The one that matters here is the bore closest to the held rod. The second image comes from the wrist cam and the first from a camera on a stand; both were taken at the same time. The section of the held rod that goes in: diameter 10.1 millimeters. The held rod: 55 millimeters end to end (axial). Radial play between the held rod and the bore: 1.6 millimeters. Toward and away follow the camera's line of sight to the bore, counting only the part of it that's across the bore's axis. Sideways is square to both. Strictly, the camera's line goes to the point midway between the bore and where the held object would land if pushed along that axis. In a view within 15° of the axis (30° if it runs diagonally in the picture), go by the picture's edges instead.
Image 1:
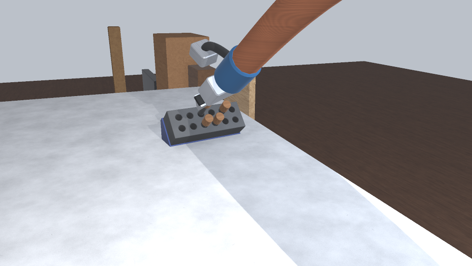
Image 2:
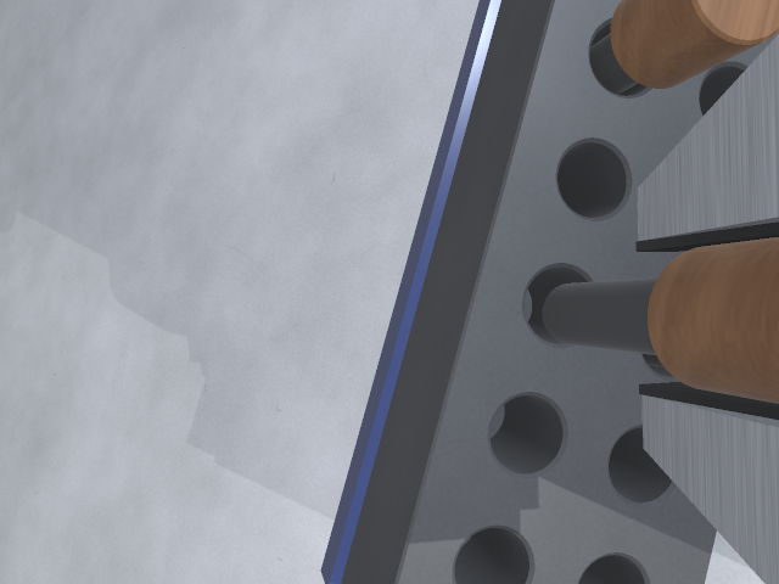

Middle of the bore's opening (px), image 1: (200, 113)
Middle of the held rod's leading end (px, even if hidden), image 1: (200, 113)
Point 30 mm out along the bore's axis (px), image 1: (205, 106)
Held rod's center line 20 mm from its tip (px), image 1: (203, 108)
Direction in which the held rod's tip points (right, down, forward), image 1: [-0.38, 0.40, 0.83]
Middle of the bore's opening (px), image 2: (562, 305)
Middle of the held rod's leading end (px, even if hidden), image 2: (567, 313)
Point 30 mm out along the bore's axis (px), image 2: (671, 305)
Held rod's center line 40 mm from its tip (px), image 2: (740, 318)
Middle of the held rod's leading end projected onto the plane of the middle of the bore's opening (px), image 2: (559, 313)
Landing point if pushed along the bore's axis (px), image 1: (200, 113)
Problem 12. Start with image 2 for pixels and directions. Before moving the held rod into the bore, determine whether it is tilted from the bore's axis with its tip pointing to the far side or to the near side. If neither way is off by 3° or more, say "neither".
neither
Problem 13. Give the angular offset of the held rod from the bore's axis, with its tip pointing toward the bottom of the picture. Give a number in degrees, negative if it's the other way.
0
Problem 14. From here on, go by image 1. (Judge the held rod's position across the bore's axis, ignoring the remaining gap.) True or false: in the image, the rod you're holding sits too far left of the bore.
True
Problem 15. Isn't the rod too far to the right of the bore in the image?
No
